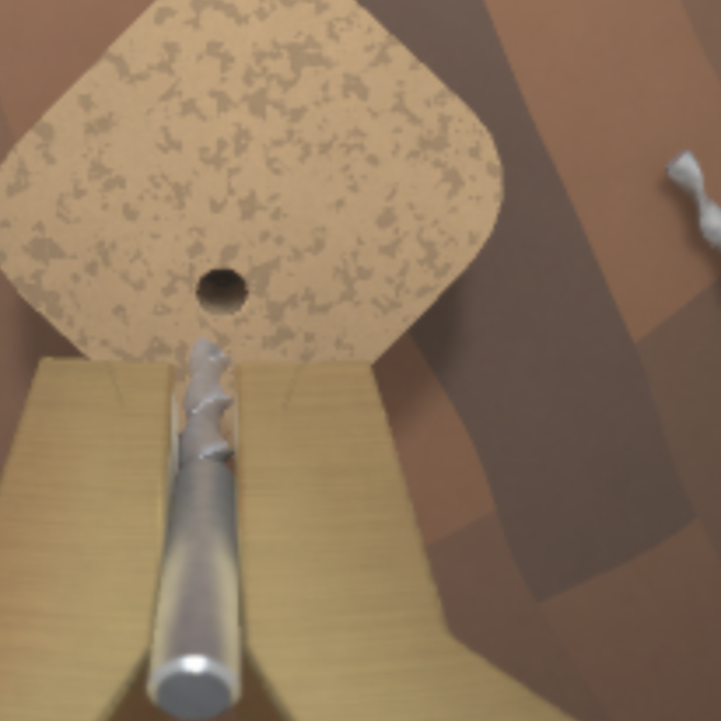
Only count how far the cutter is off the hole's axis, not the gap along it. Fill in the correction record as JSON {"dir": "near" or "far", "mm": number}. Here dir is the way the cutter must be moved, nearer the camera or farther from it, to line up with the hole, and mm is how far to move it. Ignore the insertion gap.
{"dir": "near", "mm": 4.6}
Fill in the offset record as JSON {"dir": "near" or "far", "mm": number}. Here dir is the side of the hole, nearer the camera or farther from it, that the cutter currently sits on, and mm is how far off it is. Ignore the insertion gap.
{"dir": "far", "mm": 4.6}
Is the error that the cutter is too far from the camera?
Yes
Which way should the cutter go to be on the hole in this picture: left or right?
right
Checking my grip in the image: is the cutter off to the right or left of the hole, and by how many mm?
Left, 0.9 mm
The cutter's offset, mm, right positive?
-0.9 mm
